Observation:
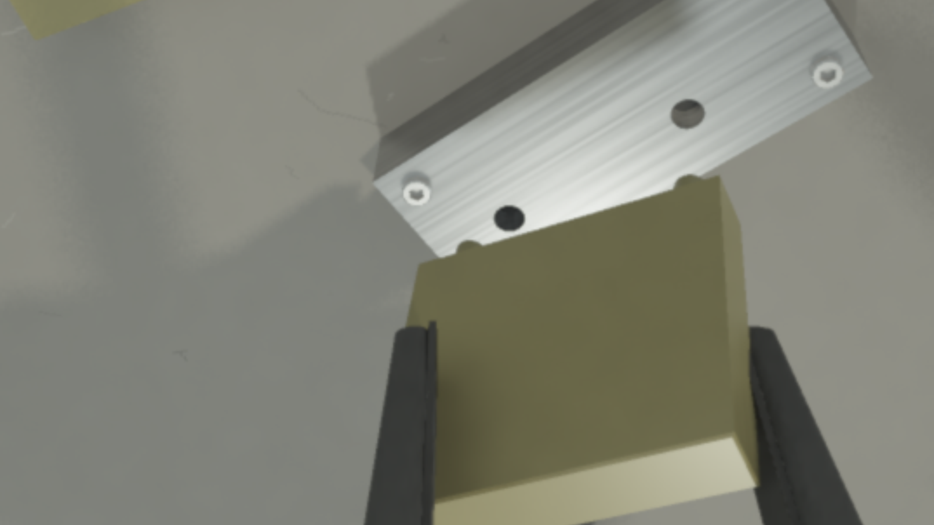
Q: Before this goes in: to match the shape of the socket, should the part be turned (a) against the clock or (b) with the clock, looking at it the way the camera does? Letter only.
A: a
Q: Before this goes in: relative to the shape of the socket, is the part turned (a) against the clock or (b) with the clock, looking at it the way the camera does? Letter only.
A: b
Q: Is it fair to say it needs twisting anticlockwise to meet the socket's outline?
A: Yes
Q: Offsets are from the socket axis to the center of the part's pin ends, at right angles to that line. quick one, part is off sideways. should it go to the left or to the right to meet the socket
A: to the right
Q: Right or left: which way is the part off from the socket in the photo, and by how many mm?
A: Left, 4 mm
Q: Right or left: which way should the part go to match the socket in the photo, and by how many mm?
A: Right, 4 mm
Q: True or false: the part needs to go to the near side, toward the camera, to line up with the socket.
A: False
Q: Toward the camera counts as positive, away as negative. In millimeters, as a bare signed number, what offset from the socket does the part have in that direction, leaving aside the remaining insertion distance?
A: 6
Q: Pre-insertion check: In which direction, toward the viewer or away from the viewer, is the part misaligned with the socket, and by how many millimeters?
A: Toward the viewer, 6 mm
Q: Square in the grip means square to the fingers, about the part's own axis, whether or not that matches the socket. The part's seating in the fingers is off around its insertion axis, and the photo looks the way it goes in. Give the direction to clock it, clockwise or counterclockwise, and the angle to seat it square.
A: clockwise, 25°
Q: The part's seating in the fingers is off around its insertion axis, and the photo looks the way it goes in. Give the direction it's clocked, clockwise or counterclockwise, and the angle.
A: counterclockwise, 25°
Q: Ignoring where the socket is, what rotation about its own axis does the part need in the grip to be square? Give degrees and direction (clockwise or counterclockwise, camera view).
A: 25° clockwise
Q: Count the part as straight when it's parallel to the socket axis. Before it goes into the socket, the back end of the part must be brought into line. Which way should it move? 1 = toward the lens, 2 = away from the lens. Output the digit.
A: 1
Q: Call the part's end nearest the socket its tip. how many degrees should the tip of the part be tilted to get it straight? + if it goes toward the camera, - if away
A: -4°
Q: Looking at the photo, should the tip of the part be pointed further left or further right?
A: It should be pointed further left.
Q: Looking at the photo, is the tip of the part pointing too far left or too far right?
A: It's pointing too far right.
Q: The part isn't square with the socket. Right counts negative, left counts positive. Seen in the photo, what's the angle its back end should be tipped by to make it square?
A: -5°
